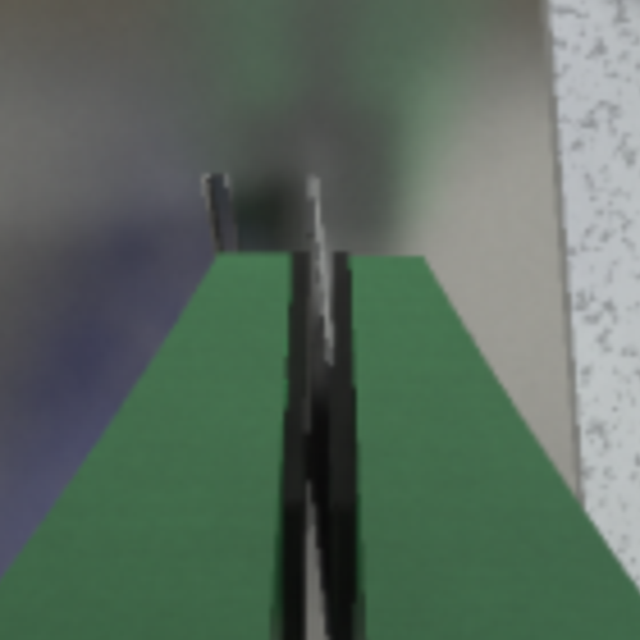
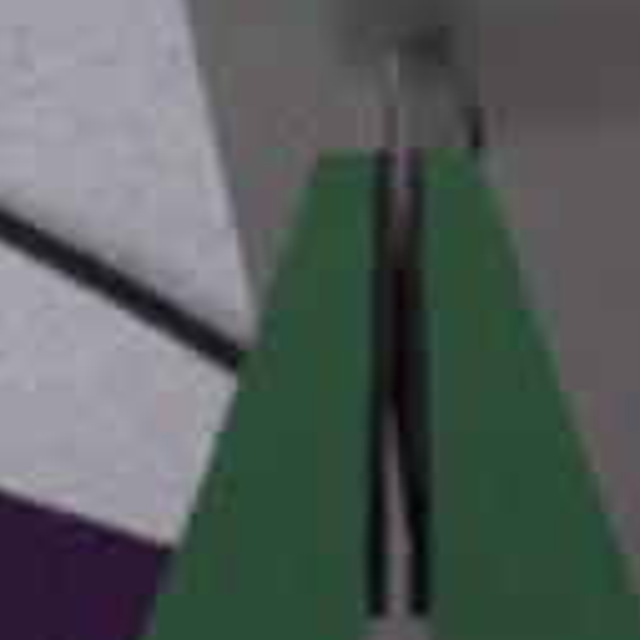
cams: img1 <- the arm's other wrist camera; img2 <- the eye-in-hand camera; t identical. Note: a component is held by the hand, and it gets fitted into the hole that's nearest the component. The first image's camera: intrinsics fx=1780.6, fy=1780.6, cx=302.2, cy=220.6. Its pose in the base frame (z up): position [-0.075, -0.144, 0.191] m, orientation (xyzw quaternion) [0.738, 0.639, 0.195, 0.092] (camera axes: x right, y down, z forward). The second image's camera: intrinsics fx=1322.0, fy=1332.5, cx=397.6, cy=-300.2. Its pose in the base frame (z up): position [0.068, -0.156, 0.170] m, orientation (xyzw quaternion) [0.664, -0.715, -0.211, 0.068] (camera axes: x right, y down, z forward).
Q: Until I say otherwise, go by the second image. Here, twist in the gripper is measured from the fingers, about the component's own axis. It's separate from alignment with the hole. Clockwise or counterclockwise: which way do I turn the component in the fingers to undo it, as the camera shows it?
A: clockwise
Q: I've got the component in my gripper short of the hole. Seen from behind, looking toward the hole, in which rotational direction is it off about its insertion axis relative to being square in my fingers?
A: Counter-clockwise
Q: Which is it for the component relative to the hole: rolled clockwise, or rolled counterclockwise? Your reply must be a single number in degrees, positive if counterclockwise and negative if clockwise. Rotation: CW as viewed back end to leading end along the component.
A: -2
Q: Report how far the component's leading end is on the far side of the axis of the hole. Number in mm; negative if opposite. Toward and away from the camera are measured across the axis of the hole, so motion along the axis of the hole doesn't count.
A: 0.9
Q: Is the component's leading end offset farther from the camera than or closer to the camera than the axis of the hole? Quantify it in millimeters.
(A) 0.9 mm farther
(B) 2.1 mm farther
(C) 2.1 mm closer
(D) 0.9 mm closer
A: A
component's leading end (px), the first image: [321, 266]
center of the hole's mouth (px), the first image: [230, 271]
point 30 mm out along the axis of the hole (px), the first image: [206, 484]
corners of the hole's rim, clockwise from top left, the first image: [205, 178], [225, 176], [253, 360], [234, 362]
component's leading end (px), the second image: [397, 115]
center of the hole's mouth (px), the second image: [469, 94]
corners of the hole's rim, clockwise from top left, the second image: [453, 28], [468, 26], [485, 158], [470, 160]
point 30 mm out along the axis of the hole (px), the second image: [489, 352]
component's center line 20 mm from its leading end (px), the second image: [397, 276]
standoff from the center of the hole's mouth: 1.4 mm
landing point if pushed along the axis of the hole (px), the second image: [397, 105]
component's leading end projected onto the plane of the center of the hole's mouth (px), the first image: [321, 258]
